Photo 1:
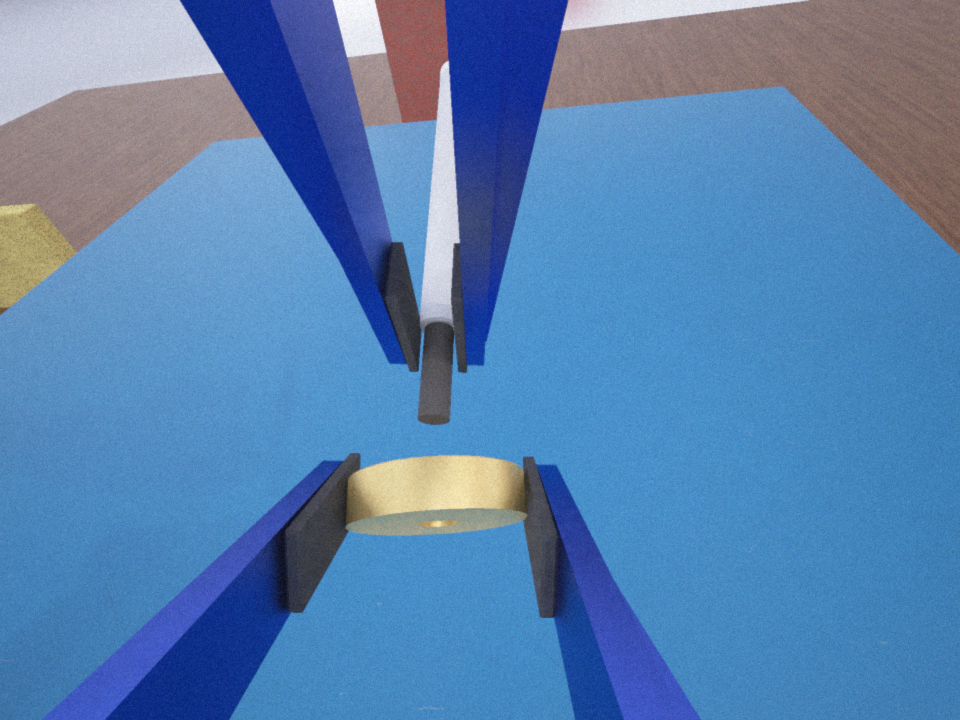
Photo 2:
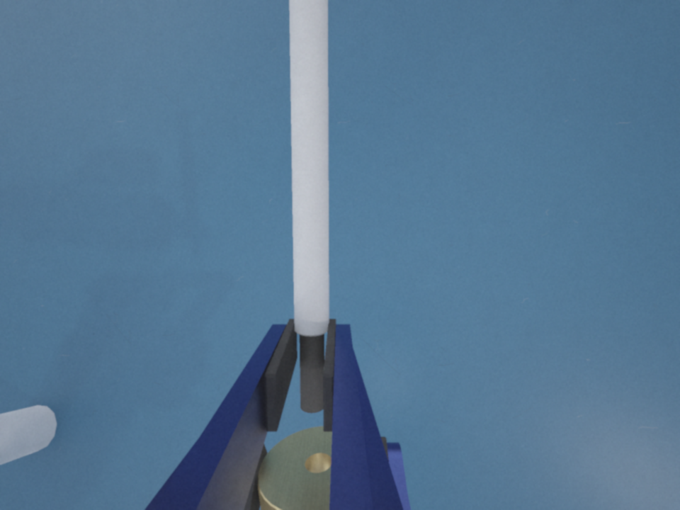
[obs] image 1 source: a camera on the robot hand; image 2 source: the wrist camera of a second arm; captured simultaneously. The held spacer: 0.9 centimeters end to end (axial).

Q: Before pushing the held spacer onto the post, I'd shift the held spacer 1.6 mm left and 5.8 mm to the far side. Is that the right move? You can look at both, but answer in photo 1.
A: No. Swing the held spacer's back end 5 degrees left, pivoting on its leading end. Then make that move, and guide it straight on.
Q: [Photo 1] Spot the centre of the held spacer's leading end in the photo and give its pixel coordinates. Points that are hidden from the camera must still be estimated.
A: (437, 477)
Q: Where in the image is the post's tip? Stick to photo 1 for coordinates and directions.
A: (433, 419)
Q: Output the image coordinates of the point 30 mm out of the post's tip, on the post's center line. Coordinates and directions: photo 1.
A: (424, 557)
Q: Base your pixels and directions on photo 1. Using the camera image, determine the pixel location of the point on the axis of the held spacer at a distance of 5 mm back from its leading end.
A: (437, 502)
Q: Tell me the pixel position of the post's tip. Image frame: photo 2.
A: (312, 406)
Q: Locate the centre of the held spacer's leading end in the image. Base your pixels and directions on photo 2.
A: (318, 462)
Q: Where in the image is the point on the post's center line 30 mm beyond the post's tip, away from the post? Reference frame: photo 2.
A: (313, 493)
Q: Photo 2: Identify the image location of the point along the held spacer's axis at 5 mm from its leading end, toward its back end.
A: (320, 477)
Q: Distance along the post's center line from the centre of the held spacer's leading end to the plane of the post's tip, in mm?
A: 14.8 mm
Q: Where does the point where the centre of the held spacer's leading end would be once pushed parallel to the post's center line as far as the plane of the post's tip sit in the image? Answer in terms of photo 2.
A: (318, 416)
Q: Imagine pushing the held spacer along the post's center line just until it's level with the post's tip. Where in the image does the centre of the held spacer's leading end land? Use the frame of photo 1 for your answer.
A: (441, 411)
